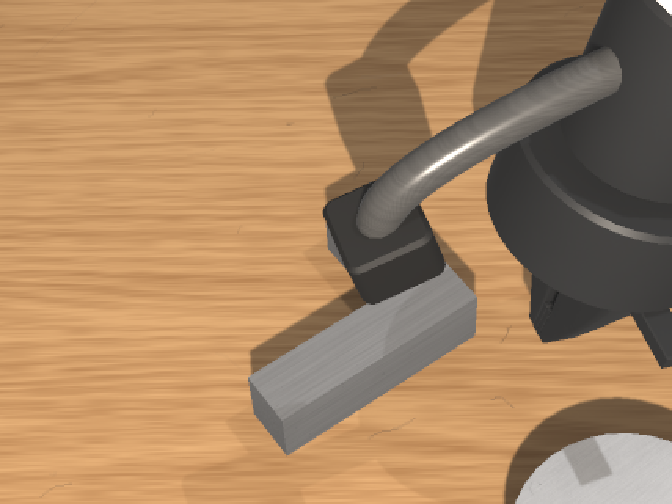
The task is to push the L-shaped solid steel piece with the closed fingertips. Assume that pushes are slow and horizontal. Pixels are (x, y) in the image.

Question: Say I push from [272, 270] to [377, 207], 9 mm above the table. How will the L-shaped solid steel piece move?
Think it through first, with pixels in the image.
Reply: In the image, it goes mostly right.
The center of mass is at [371, 319]. Projected to the push's height, it's at [371, 325].
The push's line passes above the center of mass.
Pushing right, above the center of mass, turns it clockwise.
Answer: It slides, and turns clockwise by about 30° (seen from above).
